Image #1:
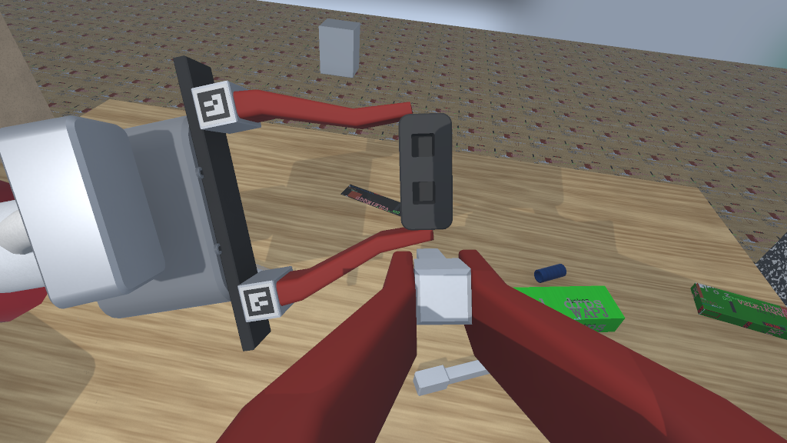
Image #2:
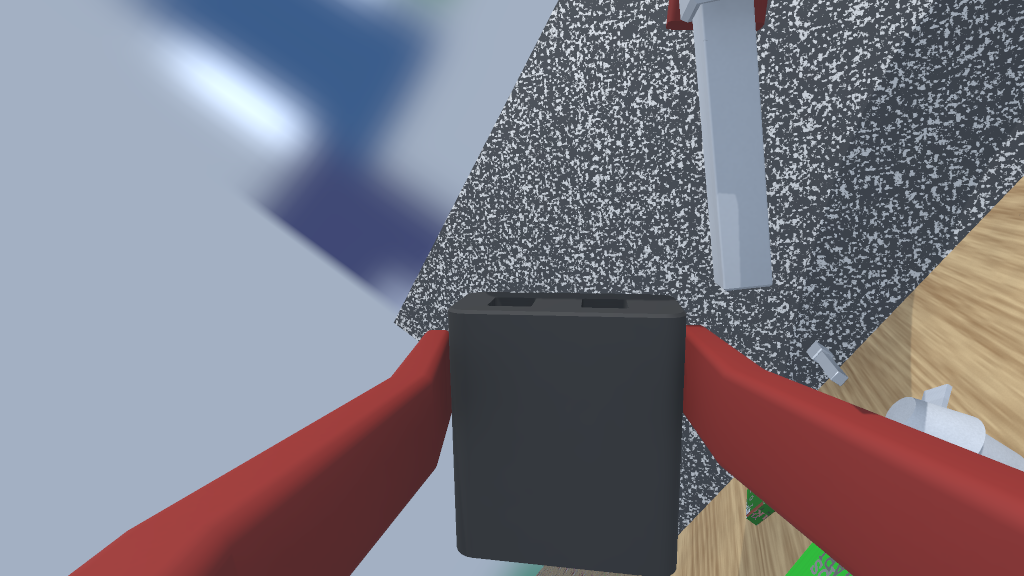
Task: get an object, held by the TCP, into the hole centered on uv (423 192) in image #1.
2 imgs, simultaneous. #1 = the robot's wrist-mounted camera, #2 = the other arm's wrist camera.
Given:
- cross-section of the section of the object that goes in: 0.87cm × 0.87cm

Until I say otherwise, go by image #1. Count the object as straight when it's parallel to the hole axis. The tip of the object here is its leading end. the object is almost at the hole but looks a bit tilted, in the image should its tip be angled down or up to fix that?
its tip should be angled up.

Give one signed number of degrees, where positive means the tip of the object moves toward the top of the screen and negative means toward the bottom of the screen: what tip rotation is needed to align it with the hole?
7

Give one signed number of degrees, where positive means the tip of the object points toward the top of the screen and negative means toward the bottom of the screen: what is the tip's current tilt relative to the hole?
-7

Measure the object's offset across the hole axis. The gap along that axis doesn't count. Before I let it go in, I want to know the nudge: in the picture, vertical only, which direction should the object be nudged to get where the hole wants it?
Up

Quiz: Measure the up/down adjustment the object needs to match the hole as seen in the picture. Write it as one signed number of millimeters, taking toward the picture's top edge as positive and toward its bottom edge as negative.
+26 mm

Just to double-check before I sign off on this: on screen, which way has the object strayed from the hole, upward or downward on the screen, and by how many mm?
Downward, 26 mm

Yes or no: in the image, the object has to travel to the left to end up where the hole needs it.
Yes

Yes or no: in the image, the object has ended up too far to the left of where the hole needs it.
No
